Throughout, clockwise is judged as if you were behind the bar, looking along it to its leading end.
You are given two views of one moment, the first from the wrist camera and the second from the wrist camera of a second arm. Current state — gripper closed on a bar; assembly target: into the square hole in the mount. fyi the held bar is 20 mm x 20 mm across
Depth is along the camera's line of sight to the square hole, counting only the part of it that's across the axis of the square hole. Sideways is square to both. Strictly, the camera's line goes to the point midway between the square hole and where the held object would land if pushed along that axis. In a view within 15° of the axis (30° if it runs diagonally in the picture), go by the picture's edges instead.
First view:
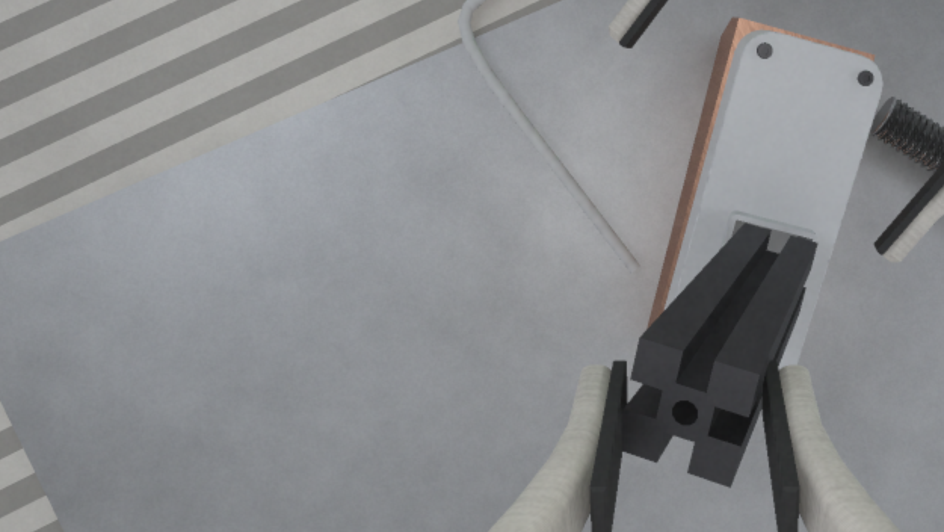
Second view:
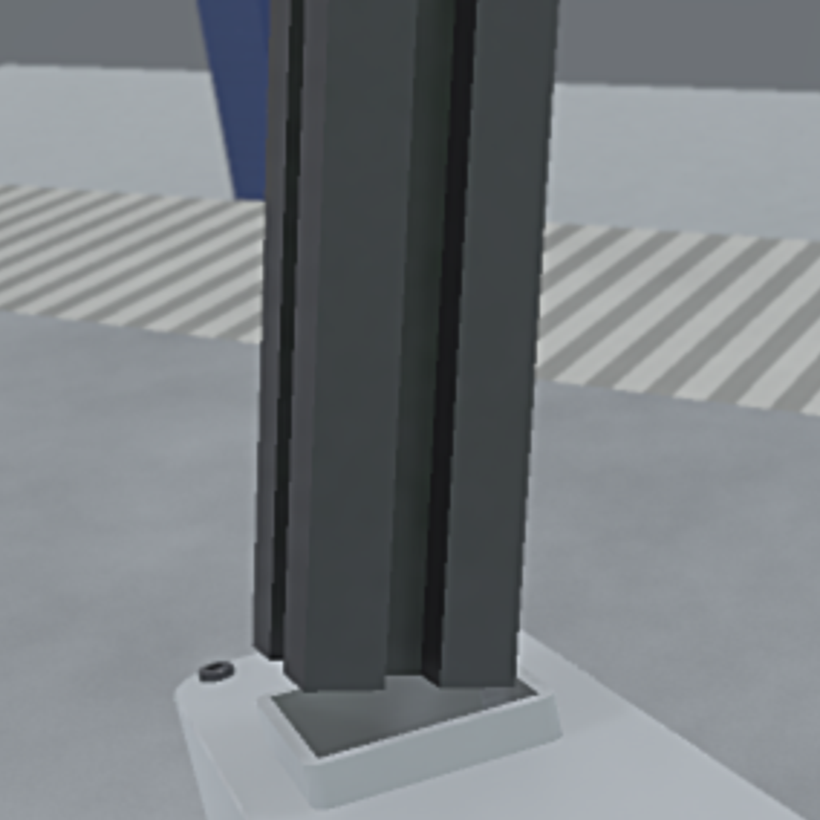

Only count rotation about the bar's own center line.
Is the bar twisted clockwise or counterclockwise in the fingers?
Clockwise
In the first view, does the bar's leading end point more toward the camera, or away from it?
Away
